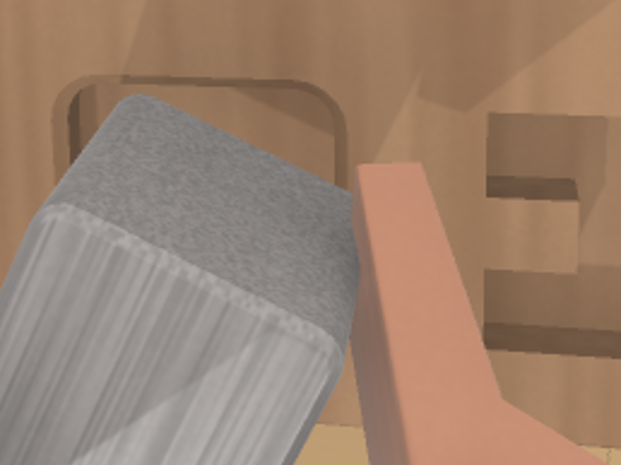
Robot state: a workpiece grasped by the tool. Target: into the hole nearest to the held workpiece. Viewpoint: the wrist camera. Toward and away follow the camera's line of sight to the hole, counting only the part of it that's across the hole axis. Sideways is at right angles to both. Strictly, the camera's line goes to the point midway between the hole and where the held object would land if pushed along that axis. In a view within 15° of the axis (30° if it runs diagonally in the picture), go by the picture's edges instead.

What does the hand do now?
Turn the workpiece 25.2 degrees counterclockwise, as seen from its tail end. Shift the workpiece 1.4 mm left and 1.8 mm farther from the camera. Then slide it straight in.

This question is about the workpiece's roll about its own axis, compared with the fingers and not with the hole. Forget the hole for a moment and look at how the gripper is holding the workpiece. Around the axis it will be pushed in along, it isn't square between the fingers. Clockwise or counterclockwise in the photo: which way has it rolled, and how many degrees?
clockwise, 25.3 degrees

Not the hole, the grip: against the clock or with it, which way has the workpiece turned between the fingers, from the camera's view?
with
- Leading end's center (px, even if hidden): [198, 254]
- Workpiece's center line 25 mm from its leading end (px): [138, 391]
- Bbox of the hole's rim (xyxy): [62, 86, 334, 350]
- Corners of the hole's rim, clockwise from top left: [62, 86], [332, 94], [334, 350], [75, 331]
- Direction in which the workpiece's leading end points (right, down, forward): [0.23, -0.24, 0.94]
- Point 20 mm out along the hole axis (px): [157, 309]
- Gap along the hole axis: 10.9 mm
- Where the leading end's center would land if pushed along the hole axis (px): [218, 209]
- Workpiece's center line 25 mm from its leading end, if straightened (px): [140, 391]
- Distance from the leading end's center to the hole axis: 2.3 mm
